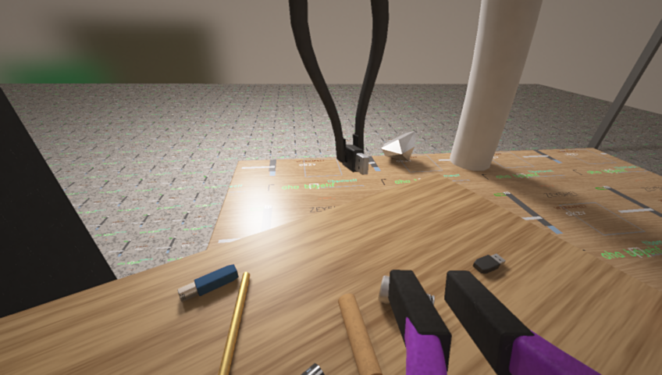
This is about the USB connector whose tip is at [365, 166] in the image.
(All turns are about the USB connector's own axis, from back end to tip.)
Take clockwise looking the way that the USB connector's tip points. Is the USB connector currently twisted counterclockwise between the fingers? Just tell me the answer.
Yes
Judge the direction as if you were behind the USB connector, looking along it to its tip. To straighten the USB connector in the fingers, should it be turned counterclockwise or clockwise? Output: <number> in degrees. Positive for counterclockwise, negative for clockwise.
-8
